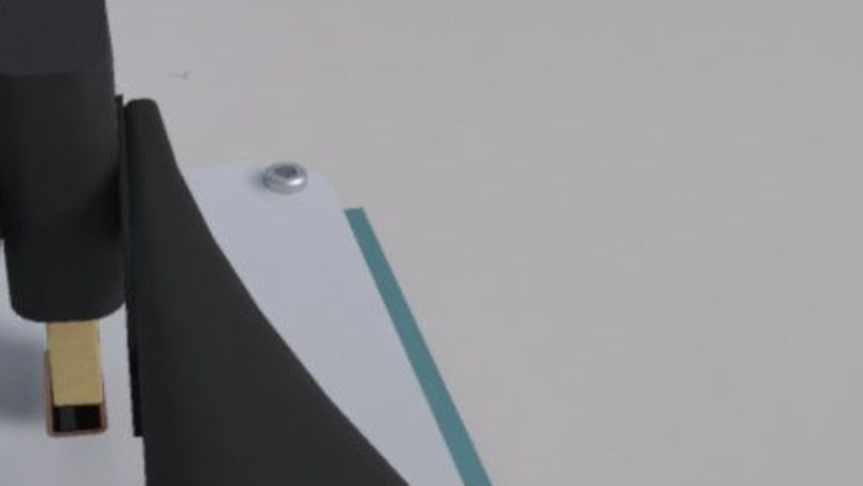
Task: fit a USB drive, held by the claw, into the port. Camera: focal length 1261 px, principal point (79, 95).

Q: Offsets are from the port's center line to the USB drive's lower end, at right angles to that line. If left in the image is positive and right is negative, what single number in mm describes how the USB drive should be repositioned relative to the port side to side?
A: +1 mm

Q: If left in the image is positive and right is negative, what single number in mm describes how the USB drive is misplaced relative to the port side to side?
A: -1 mm

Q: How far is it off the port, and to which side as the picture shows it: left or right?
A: 1 mm to the right

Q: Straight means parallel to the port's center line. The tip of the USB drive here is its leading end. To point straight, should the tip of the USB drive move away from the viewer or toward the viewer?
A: toward

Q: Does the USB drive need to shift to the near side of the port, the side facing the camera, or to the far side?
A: far

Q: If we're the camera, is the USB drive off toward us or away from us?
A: toward us

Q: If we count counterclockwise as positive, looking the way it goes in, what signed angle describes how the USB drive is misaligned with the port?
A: -3°

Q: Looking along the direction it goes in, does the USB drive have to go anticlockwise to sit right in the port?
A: Yes

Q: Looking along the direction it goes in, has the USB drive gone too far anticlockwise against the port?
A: No
